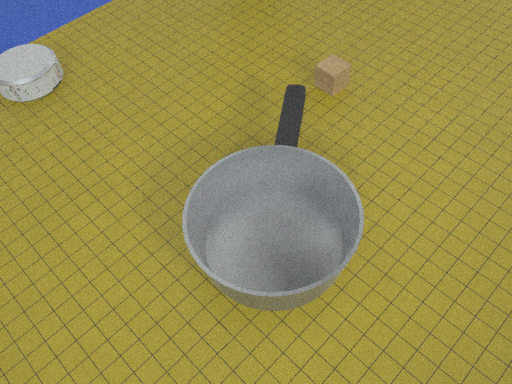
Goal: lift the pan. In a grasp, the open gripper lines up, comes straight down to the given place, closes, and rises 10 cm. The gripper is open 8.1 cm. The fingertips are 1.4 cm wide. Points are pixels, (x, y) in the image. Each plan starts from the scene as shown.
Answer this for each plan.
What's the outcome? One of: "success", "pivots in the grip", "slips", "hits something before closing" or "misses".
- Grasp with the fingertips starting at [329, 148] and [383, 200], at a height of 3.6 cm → misses
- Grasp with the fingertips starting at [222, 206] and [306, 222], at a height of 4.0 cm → misses
